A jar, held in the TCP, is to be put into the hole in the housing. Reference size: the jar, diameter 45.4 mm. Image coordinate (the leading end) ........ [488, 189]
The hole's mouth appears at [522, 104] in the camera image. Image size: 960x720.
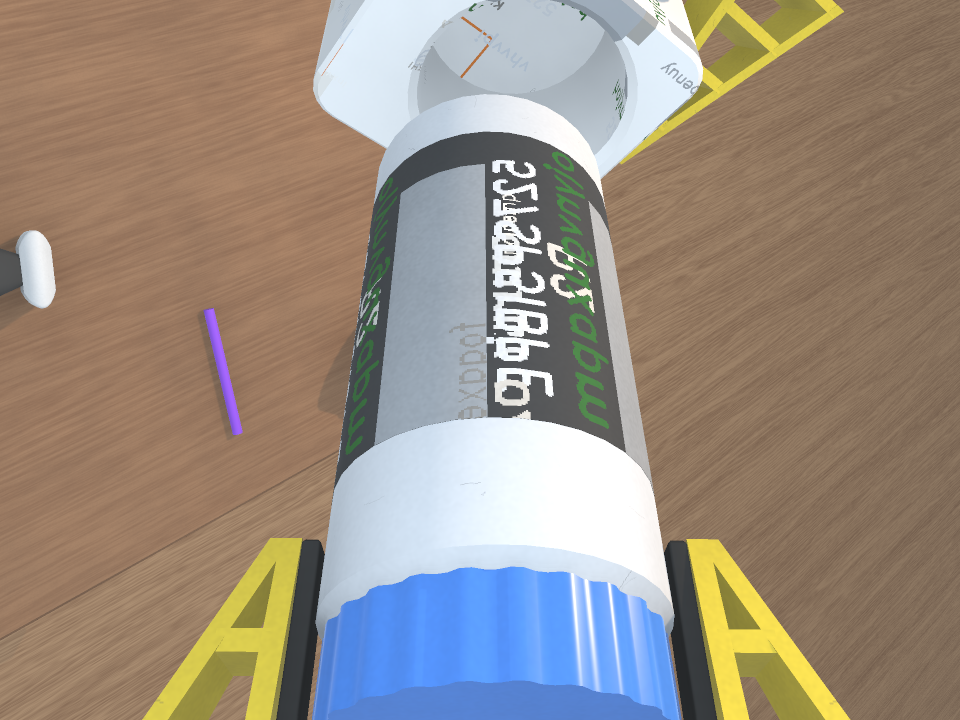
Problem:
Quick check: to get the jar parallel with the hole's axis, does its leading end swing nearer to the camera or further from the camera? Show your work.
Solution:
If it were straight, the jar would be seen about 40° from end-on
It's seen about 36° from end-on
Its back end leans 40 - 36 = 4° nearer to the camera, so its leading end points further from the camera
Answer: nearer

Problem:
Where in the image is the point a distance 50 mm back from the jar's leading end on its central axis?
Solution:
[490, 373]

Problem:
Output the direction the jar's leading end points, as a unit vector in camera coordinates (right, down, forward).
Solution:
[0.00, -0.74, 0.67]

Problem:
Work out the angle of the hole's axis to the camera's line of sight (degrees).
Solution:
34°

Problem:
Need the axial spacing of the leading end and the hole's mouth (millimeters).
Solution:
29.6 mm

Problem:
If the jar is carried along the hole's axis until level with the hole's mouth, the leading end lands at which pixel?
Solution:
[487, 105]
